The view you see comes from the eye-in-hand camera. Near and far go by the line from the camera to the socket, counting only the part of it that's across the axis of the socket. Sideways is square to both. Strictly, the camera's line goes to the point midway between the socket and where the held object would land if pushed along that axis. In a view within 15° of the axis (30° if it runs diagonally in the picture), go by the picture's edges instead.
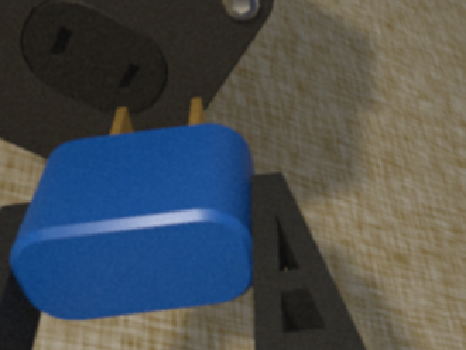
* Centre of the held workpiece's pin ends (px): (163, 118)
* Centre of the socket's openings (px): (95, 61)
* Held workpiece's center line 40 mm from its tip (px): (136, 267)
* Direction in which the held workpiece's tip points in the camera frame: [-0.06, -0.63, 0.77]
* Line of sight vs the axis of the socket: 37°
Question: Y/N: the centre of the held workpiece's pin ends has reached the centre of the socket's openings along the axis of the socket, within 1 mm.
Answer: No
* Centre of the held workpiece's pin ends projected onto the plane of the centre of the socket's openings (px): (172, 83)
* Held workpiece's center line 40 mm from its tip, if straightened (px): (115, 302)
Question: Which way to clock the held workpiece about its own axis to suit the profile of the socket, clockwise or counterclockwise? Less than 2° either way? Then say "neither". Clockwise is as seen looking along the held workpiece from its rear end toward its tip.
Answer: Clockwise
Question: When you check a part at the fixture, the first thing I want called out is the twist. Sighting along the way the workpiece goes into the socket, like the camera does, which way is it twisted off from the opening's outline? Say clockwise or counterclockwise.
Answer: counterclockwise
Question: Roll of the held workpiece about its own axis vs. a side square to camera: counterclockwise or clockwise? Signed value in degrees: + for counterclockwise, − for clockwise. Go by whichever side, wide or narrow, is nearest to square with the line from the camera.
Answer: 22
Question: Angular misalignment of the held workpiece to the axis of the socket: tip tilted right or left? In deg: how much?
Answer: Left, 1°
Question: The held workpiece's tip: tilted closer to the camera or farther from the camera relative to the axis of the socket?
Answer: Farther
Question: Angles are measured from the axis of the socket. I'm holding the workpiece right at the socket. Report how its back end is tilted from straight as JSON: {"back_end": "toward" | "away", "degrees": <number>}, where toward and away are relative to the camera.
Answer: {"back_end": "toward", "degrees": 11}
